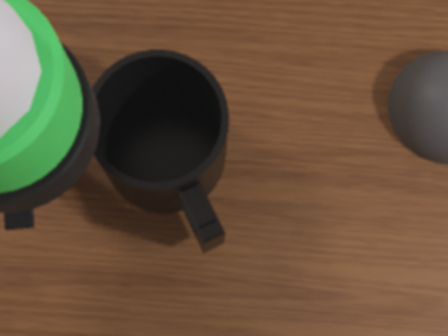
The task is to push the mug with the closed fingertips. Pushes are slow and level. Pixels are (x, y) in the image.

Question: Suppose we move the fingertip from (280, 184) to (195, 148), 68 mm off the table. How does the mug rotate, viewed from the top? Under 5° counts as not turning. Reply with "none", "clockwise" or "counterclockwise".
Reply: none
